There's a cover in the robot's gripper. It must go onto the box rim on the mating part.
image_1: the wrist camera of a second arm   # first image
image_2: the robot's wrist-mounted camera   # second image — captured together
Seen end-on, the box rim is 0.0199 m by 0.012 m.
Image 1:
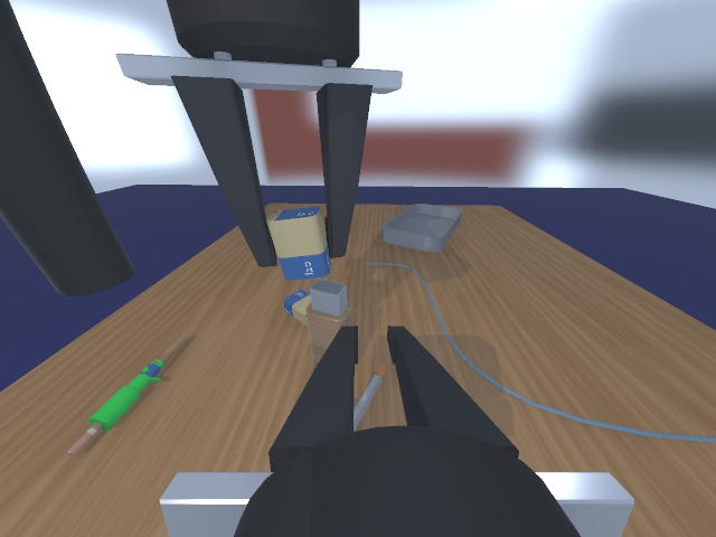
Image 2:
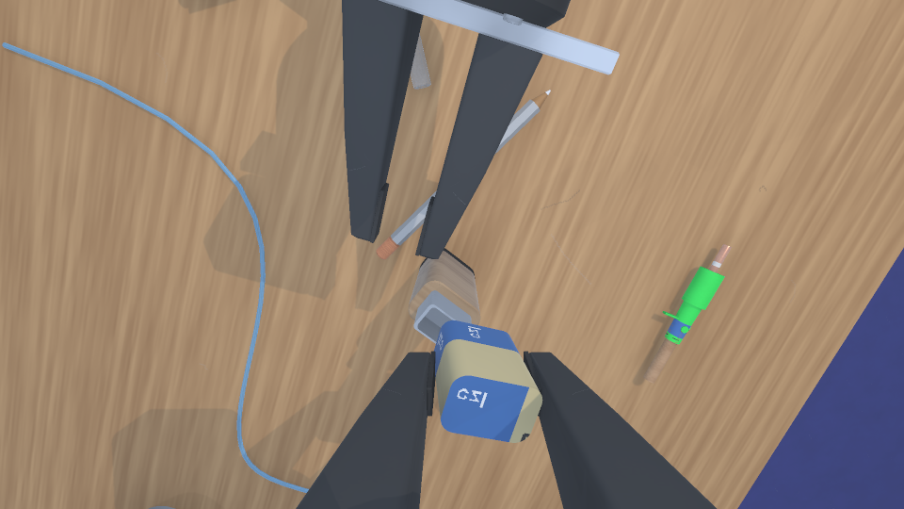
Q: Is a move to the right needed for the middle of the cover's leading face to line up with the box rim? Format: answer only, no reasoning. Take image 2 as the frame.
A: No

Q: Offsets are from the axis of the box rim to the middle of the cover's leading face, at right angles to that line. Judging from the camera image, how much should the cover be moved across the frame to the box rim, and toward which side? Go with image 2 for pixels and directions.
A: 10.2 mm toward the left

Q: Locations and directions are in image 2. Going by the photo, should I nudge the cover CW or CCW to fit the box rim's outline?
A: Nudge it 22° CW.

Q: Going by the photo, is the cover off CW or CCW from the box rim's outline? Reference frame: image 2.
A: It's off 22° CCW.

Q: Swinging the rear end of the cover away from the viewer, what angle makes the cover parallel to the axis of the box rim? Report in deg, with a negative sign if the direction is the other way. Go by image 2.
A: -1

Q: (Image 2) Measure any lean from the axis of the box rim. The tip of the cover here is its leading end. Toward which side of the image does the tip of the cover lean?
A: Left

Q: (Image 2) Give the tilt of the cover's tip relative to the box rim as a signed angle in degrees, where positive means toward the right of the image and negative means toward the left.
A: -6°

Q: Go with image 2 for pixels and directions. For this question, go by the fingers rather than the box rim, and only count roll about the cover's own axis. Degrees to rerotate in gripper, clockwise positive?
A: -16°

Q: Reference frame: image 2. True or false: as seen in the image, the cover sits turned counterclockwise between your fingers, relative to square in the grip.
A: False

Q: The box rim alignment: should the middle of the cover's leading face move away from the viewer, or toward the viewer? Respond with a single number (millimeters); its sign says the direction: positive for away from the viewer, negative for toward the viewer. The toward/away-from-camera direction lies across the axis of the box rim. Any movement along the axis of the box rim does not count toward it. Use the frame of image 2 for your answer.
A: -1.0

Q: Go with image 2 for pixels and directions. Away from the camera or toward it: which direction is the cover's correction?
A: Toward the camera.
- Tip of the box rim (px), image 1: [328, 286]
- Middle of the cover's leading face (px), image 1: [308, 270]
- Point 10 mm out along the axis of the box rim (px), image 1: [327, 272]
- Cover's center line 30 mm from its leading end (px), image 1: [295, 220]
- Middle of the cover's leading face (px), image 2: [472, 347]
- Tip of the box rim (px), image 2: [443, 330]
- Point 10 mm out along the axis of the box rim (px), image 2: [442, 342]
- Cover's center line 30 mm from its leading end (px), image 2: [489, 402]
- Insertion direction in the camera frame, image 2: [0.00, -0.24, 0.97]
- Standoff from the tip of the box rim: 12.0 mm
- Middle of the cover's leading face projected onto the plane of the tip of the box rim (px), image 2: [471, 332]
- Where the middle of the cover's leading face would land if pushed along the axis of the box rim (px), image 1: [310, 288]

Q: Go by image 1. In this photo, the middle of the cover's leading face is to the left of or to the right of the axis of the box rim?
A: Left
